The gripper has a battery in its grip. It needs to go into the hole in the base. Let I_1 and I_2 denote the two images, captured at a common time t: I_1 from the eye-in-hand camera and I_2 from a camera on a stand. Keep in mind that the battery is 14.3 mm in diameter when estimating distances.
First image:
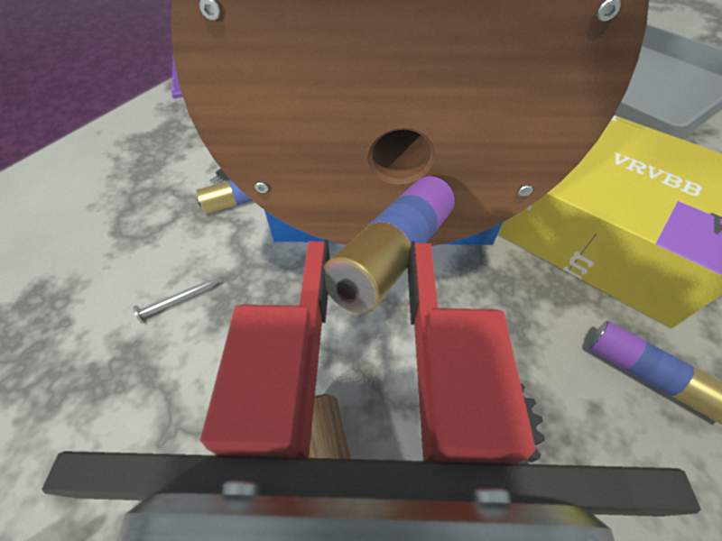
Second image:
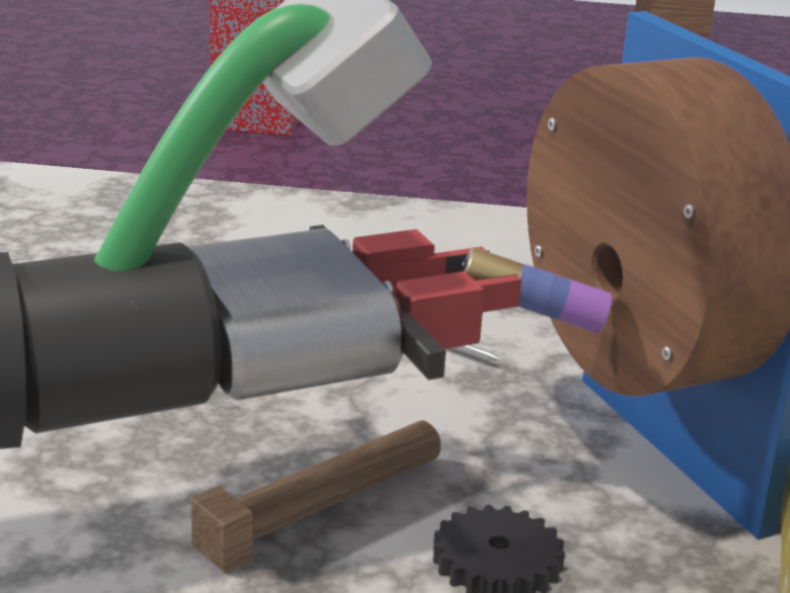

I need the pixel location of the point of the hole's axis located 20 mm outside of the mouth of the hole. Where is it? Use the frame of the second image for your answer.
(556, 279)
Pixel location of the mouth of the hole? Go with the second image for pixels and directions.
(606, 271)
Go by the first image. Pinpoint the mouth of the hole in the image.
(401, 158)
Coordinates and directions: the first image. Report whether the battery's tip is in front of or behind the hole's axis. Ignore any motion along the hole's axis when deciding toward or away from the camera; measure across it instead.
Behind
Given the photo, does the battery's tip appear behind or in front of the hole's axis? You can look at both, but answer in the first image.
Behind
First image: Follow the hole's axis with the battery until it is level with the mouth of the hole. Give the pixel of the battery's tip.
(430, 186)
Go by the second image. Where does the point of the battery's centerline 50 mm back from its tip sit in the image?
(465, 266)
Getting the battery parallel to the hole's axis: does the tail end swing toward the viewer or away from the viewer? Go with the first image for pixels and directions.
Away
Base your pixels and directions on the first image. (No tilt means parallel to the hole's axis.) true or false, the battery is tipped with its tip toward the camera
false
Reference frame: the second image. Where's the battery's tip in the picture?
(604, 313)
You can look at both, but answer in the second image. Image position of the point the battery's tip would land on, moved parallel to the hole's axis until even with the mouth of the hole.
(619, 311)
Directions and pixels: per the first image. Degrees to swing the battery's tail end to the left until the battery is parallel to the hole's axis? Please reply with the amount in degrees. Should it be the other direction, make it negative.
-24
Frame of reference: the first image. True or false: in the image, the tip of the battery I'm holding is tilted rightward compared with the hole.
True
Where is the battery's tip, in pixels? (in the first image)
(432, 198)
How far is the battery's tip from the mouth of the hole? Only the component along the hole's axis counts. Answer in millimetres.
5.7 mm
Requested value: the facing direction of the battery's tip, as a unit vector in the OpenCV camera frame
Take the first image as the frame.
[0.49, -0.52, 0.70]
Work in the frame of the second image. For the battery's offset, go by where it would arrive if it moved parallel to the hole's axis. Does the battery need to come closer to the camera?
No.
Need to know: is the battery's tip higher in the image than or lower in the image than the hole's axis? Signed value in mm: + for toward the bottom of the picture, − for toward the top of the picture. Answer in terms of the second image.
14.0
